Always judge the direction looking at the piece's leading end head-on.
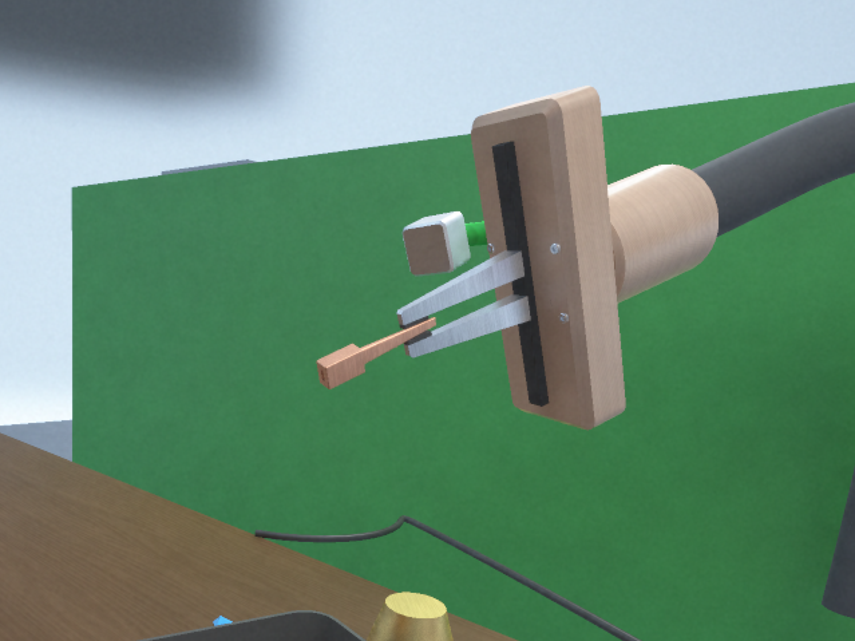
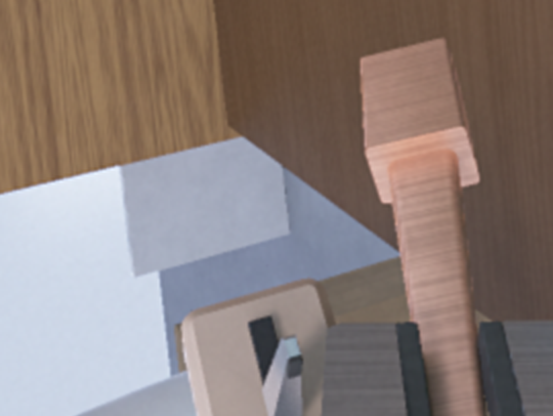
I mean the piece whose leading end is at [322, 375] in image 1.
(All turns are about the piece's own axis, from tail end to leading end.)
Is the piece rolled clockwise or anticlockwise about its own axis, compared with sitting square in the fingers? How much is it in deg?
clockwise, 16°
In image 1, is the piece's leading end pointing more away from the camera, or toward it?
toward
